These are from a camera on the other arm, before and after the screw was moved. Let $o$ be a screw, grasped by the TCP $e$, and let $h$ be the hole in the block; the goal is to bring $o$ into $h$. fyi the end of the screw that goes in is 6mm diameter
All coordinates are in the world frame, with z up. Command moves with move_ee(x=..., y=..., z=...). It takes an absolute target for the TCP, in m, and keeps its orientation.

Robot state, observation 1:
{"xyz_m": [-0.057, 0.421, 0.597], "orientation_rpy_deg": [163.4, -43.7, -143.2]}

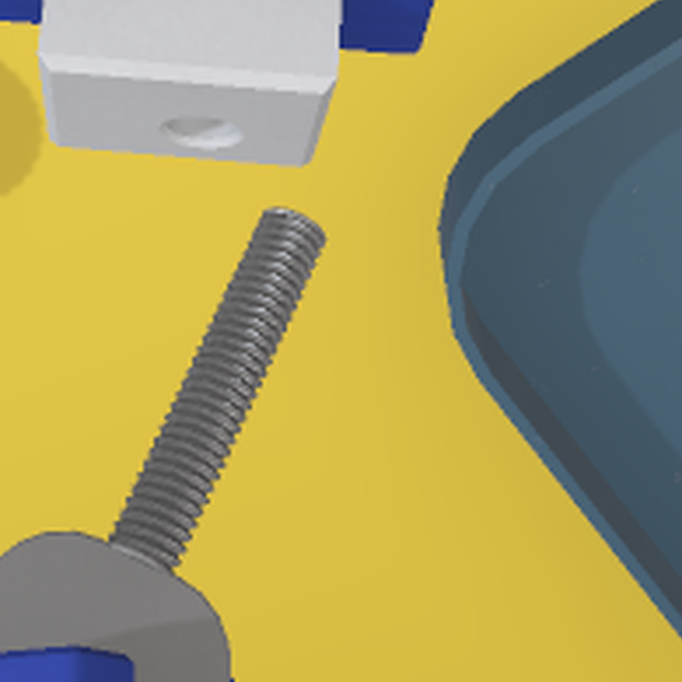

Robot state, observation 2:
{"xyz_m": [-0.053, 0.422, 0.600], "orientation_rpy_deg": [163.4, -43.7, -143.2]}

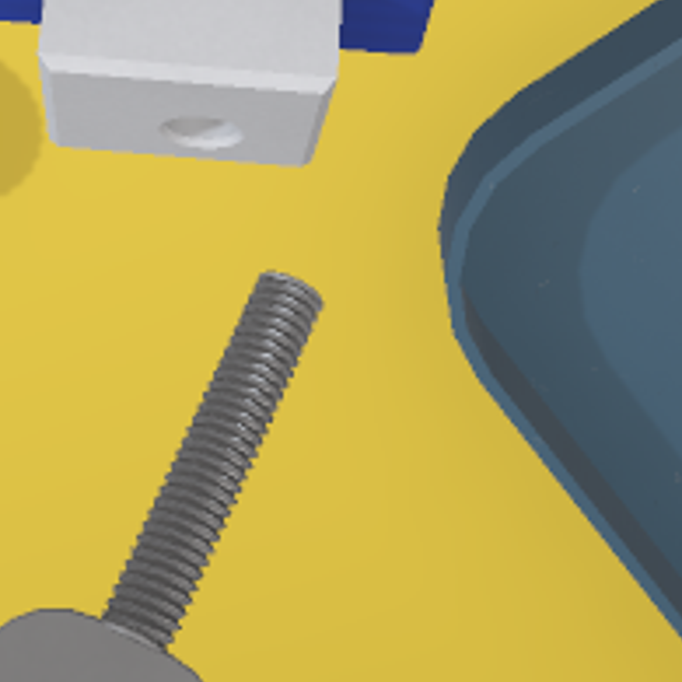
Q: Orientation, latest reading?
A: [163.4, -43.7, -143.2]
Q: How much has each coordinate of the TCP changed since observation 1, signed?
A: [0.004, 0.001, 0.003]
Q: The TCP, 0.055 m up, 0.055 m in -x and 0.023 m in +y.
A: move_ee(x=-0.108, y=0.445, z=0.655)
